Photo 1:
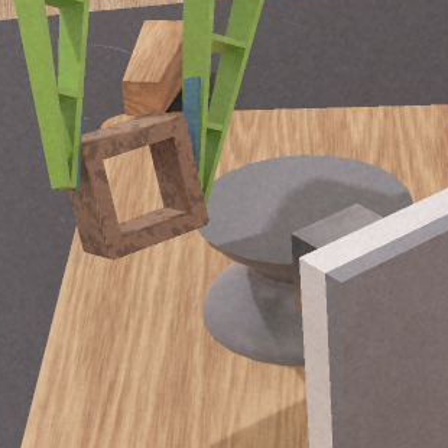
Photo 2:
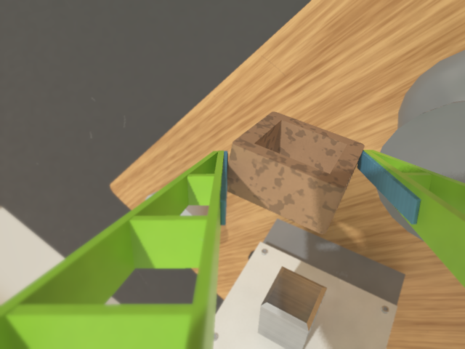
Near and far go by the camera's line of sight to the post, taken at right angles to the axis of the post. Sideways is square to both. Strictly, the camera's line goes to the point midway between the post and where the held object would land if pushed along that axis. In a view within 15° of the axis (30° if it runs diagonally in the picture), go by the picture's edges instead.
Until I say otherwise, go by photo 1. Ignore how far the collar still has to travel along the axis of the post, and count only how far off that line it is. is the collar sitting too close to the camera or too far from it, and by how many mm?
too close to the camera, 6.4 mm
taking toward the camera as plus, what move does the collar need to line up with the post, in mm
-6.4 mm
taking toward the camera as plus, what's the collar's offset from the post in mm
+6.4 mm
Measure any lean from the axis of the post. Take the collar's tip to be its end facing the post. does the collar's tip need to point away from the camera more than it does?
yes
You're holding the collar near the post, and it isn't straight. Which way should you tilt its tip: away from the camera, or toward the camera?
away
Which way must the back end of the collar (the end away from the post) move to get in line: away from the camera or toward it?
Toward it
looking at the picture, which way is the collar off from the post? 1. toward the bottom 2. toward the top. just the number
1
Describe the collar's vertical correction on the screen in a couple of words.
Move it up
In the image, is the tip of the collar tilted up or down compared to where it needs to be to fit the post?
up
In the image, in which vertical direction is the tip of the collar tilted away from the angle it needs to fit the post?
Up
